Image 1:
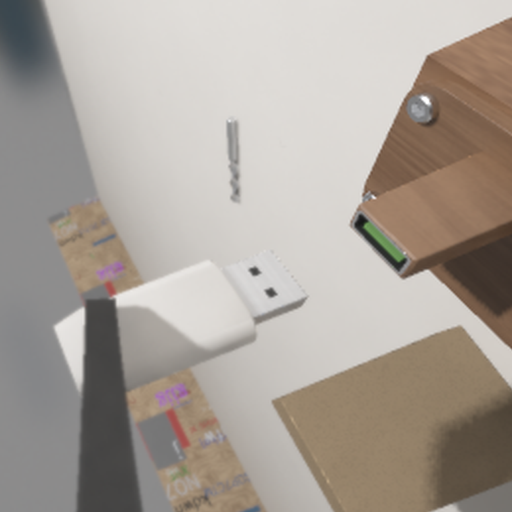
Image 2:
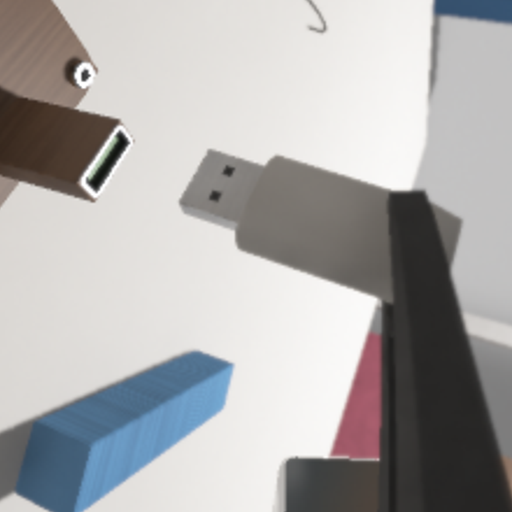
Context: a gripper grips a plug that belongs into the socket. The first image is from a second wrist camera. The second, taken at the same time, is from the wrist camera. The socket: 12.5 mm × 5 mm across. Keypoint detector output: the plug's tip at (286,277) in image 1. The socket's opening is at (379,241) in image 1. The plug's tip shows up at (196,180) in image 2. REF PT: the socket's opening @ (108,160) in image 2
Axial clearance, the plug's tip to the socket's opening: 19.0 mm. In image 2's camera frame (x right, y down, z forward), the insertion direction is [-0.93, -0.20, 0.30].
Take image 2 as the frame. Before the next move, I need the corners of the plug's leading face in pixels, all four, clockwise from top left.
(208,147), (213,160), (183,214), (176,202)
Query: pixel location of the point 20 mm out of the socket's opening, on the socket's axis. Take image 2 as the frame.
(198,184)
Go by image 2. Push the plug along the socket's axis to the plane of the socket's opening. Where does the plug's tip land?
(110,158)
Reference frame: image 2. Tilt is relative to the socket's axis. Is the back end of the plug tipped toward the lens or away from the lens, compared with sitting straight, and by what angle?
Away from the lens, 6°
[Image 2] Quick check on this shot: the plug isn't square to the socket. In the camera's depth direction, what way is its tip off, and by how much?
Toward the camera, 6°
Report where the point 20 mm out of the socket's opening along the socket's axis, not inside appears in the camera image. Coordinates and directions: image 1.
(283,282)
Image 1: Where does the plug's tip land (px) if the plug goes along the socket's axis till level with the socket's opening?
(377,238)
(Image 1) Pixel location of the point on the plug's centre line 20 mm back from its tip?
(194,313)
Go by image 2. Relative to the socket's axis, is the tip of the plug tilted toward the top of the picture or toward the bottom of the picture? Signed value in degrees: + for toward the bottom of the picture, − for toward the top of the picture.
-3
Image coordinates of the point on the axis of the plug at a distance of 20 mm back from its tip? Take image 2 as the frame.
(298,213)
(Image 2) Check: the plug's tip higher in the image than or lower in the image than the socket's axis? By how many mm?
1 mm higher
